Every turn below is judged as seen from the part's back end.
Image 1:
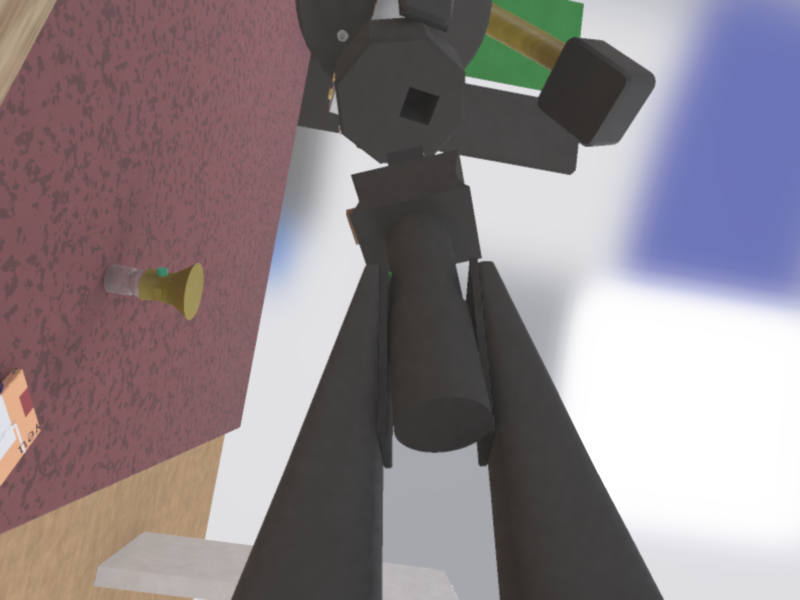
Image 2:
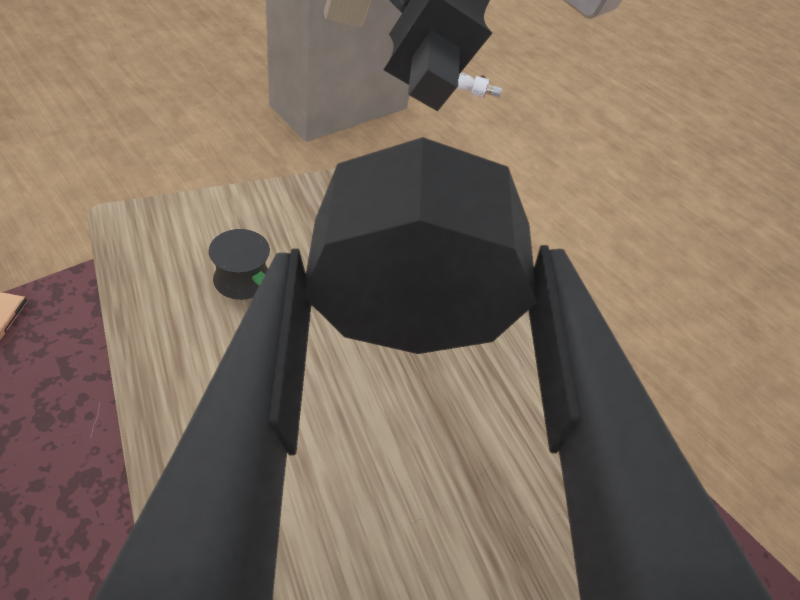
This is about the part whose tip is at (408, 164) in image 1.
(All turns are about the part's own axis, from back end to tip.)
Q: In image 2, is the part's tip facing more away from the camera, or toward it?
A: toward

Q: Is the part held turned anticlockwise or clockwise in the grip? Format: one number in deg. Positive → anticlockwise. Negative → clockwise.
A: +11
